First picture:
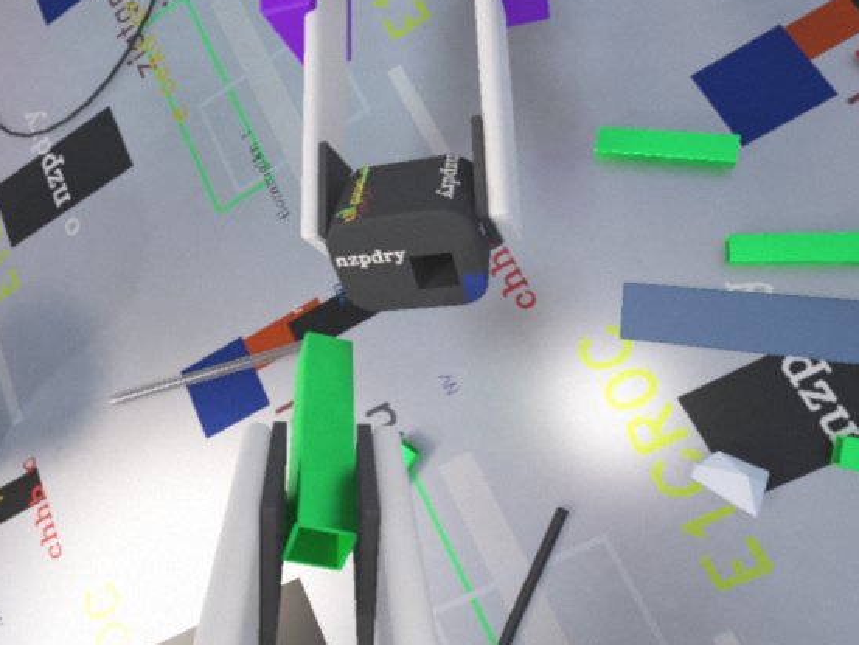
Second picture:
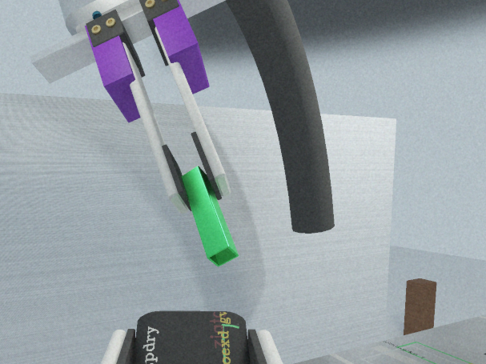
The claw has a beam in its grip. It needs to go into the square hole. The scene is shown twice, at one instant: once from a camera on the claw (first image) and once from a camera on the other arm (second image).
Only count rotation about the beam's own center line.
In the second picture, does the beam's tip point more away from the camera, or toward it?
Toward

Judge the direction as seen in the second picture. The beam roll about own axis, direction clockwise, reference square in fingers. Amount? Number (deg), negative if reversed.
-13

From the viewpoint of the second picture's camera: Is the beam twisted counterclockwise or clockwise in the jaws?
Counterclockwise

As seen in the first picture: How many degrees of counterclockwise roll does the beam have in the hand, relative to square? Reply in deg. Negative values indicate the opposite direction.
-13
